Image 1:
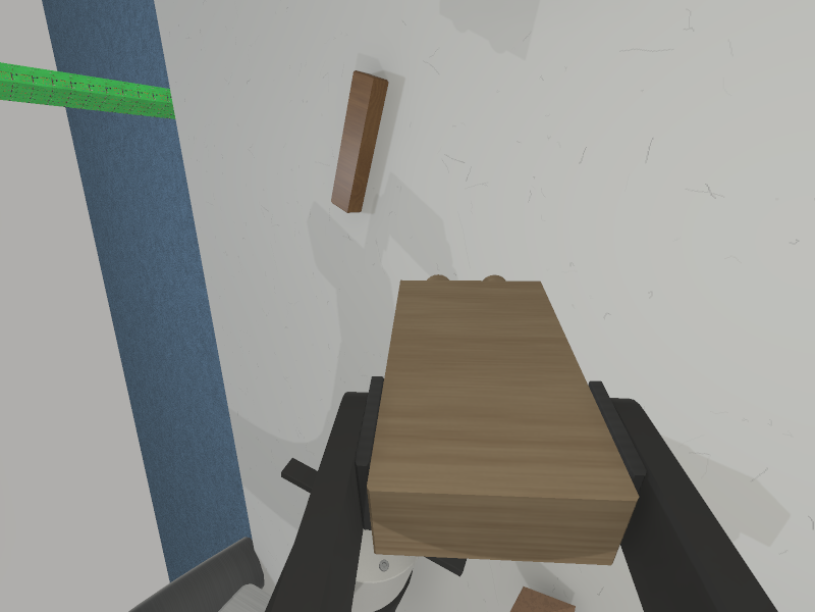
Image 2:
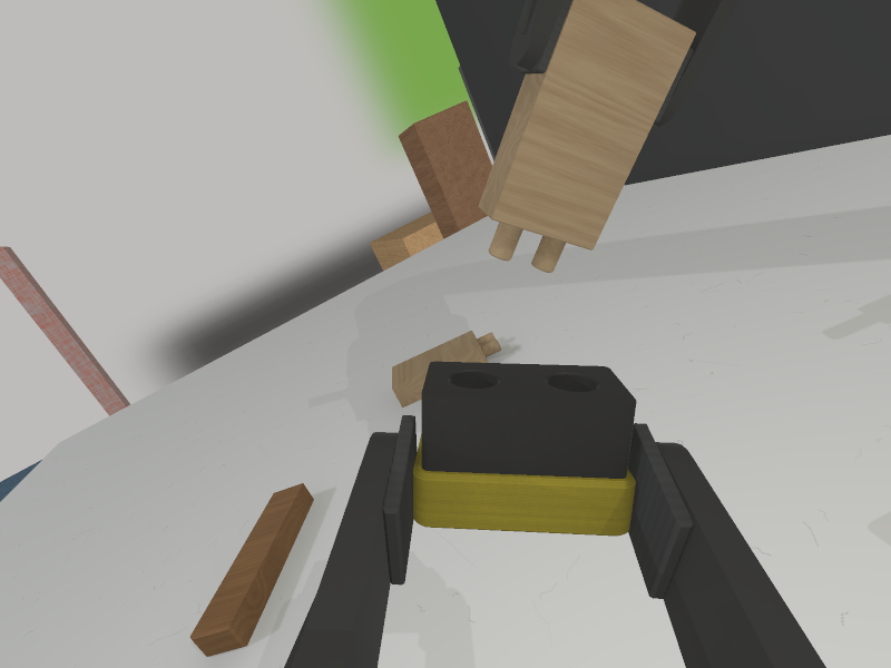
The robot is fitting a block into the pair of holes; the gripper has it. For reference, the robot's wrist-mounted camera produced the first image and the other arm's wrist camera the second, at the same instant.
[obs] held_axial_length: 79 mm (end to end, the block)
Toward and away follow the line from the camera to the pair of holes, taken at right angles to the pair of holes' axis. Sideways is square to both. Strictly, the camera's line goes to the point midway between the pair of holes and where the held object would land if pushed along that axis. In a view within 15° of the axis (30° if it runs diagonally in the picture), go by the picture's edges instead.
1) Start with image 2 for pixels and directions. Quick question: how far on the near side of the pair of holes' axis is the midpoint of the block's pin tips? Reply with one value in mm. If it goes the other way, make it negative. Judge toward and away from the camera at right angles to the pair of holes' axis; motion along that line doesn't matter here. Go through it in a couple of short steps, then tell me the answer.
Image 2: leading end at (520, 262), pair of holes at (522, 379)
Image 1: leading end at (465, 286), pair of holes at (380, 464)
Let g be the gap along the axis, d the offset away from image 2's camera, and s the offset to the right in image 2
s ≈ -2.0 mm
In image 2 it looks 40.9 mm out along the axis: 0.93 g + 0.36 d = 40.9
In image 1 it looks -57.3 mm out along the axis: 0.69 g - 0.72 d - 0.04 s = -57.3
Solving: g = 9.6 mm, d = 88.9 mm
Answer: -88.9
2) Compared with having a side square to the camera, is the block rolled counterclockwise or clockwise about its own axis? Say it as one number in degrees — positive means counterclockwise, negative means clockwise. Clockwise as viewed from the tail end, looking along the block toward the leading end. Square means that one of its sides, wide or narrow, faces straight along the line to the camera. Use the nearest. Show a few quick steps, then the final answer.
Across its leading end, its midline runs from (488, 253) to (551, 271)
Square to the camera, that would run from (487, 249) to (554, 275)
So it's rolled about 26° counterclockwise
Answer: 26
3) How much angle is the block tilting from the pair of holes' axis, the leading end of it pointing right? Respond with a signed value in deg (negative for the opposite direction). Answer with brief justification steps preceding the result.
Leading end at (520, 262)
50 mm back along its center line: (582, 113)
If it were straight, that would be at (529, 106)
The difference has a component of 53.4 px right
At about 3.24 px/mm, that's 53.4 / 3.24 = 16.5 mm
Its tail end leans asin(16.5 / 50) = 19° that way, so its leading end points left
Answer: -19
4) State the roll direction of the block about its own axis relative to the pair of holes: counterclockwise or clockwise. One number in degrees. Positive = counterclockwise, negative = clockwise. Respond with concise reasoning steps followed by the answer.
Across its leading end, its midline runs from (488, 253) to (551, 271)
Matched to the pair of holes, that would run from (487, 250) to (554, 274)
So it's rolled about 17° counterclockwise
Answer: 17
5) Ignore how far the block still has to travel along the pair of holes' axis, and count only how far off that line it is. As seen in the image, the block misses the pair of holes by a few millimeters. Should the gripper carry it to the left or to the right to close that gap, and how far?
To the right, 2.0 mm
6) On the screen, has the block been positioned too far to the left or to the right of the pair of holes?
It has been positioned too far to the left.
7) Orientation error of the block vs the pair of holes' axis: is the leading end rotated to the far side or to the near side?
Far side
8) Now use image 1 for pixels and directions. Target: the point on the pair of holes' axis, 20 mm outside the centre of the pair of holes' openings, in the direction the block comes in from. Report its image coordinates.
(359, 498)
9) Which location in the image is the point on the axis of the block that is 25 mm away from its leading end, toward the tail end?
(471, 331)
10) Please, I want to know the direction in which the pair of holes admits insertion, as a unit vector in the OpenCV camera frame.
[0.33, -0.29, 0.90]
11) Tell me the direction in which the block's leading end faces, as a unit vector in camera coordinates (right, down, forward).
[0.06, -0.51, 0.86]
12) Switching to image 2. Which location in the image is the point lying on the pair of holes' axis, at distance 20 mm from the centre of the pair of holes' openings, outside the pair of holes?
(529, 265)
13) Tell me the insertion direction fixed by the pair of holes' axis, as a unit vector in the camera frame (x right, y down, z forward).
[-0.01, 0.96, 0.27]
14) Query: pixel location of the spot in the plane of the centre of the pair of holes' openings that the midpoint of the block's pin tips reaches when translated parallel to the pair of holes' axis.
(519, 289)
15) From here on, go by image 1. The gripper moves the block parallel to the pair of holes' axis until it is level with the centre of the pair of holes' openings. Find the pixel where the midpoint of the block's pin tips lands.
(471, 278)
